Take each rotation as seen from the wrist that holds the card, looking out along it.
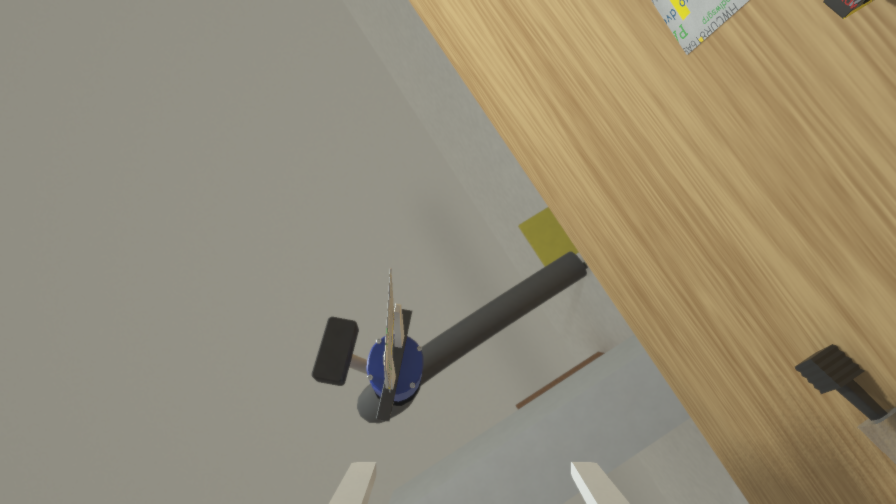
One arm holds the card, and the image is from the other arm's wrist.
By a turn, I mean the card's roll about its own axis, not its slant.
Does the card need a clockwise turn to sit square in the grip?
no
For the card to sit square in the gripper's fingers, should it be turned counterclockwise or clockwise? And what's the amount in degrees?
counterclockwise, 10°
